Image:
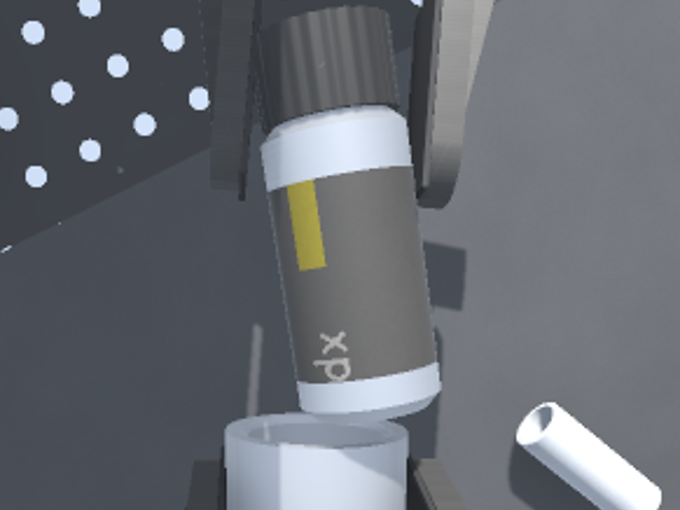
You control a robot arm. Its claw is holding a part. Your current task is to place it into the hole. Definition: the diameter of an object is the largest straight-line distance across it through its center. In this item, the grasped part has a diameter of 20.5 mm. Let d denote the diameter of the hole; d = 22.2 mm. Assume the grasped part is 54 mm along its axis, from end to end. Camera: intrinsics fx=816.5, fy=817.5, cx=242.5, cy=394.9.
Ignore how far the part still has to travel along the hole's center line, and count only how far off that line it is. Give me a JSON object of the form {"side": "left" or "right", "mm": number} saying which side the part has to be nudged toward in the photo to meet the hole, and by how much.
{"side": "left", "mm": 8.5}

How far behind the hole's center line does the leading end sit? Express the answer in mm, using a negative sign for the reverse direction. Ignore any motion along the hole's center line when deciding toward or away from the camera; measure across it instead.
-8.9

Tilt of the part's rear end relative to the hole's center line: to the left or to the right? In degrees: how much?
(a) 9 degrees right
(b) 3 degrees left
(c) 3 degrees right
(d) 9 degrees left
d

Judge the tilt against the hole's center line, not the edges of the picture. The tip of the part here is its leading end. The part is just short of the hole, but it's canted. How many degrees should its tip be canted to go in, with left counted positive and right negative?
+9°
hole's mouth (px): (315, 428)
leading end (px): (371, 410)
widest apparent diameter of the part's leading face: 113 px
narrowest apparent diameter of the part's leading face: 21 px
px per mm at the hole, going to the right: 6.3
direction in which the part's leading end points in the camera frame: [0.16, 0.98, 0.15]
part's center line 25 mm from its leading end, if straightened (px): (376, 237)
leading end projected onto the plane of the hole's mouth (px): (370, 442)
